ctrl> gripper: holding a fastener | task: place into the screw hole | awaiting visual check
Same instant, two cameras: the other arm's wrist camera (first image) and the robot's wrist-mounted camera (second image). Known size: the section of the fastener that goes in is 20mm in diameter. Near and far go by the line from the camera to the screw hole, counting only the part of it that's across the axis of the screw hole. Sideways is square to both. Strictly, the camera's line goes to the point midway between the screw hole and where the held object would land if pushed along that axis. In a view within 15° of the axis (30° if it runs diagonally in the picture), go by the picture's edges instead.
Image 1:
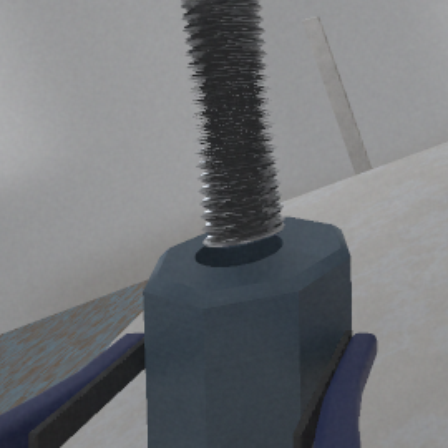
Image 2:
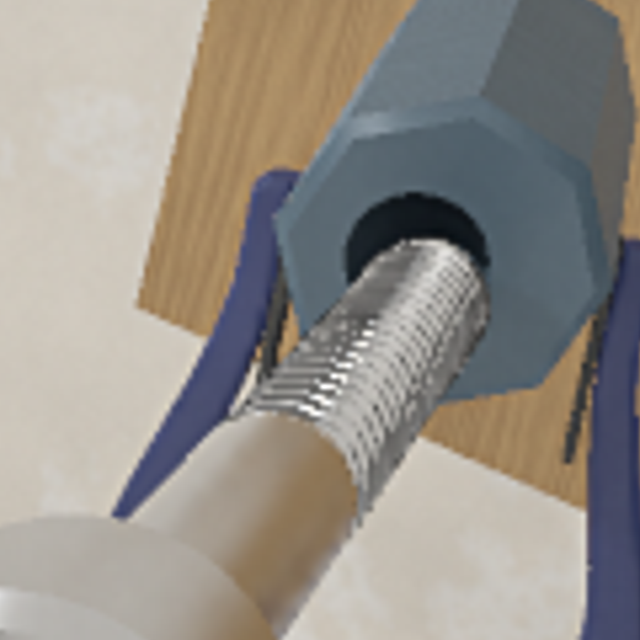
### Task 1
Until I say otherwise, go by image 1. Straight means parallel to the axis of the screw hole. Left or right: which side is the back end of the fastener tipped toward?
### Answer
Left
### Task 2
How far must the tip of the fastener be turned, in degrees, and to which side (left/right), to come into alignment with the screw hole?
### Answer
4 degrees, left
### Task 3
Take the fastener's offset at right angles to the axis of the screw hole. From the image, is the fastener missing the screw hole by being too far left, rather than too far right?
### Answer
No
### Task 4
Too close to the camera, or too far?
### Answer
Too close.
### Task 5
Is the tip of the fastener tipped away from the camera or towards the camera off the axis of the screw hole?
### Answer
towards
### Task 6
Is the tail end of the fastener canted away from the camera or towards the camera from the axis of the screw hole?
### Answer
away
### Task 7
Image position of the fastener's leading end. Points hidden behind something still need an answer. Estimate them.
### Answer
(245, 236)
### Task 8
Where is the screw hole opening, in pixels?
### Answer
(240, 248)
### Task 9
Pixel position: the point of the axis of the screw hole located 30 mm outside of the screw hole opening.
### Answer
(237, 138)
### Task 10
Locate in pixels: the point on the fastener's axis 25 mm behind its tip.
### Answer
(236, 141)
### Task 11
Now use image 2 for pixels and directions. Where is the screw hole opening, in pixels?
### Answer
(416, 260)
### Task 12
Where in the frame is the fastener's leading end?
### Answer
(427, 301)
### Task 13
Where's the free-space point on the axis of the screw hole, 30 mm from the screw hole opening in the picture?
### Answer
(376, 362)
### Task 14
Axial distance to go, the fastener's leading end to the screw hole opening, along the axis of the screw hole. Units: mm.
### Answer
4.8 mm
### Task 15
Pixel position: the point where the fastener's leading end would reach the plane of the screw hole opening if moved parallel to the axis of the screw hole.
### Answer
(433, 286)
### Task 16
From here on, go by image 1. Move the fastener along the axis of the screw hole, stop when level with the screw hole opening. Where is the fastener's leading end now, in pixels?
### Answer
(246, 254)
